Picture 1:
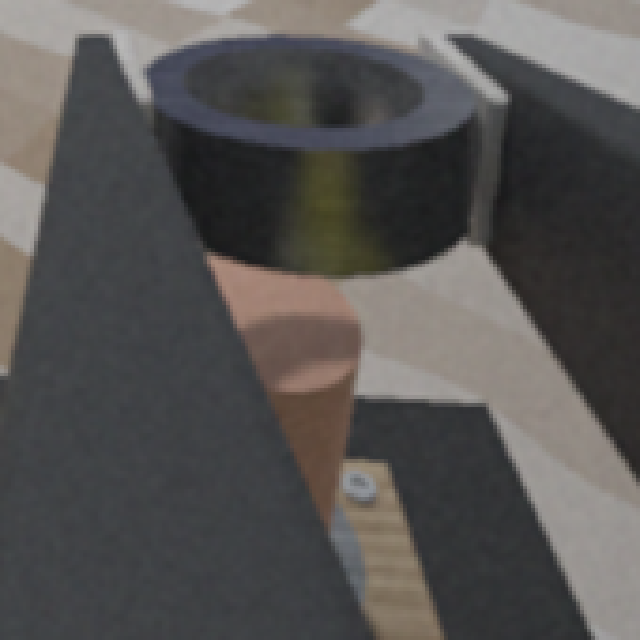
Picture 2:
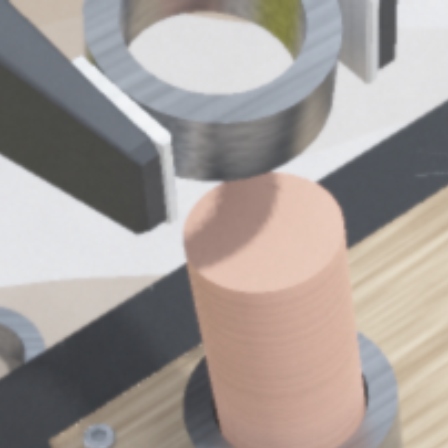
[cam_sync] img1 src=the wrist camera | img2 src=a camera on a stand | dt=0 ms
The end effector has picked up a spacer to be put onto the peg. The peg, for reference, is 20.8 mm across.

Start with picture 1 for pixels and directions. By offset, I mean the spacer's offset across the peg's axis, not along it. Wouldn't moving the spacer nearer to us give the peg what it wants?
No

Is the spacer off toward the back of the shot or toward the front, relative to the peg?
Toward the front

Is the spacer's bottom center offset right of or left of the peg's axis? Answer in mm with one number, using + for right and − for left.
+2

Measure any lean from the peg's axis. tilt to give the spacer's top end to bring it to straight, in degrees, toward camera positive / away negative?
+10°

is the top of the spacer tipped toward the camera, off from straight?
no
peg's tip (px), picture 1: (264, 317)
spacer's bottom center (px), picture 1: (299, 197)
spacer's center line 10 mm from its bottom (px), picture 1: (300, 100)
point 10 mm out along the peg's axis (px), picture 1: (273, 244)
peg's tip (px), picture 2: (263, 230)
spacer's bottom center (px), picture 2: (209, 82)
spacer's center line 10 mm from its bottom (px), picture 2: (212, 29)
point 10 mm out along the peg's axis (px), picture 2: (254, 177)
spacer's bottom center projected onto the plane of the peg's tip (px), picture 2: (230, 201)
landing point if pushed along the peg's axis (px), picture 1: (276, 365)

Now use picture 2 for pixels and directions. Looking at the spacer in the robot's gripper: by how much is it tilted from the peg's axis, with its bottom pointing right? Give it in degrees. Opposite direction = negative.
-9

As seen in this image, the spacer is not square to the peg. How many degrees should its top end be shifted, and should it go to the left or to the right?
9 degrees, to the left
